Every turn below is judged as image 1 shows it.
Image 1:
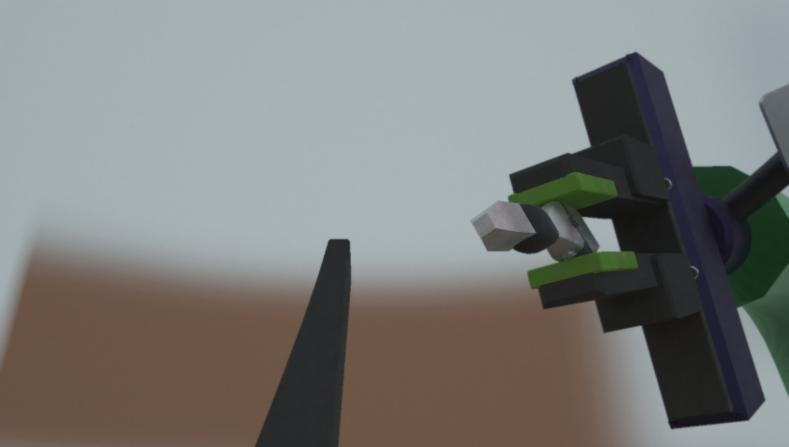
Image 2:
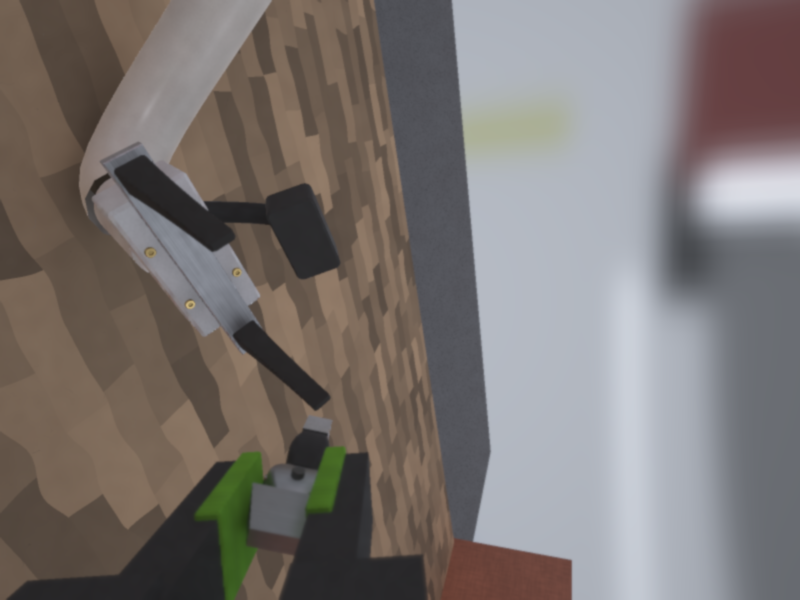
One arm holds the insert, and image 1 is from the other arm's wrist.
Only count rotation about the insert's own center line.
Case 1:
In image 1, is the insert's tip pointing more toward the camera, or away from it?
toward

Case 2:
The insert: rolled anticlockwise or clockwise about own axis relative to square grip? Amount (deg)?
16 degrees anticlockwise
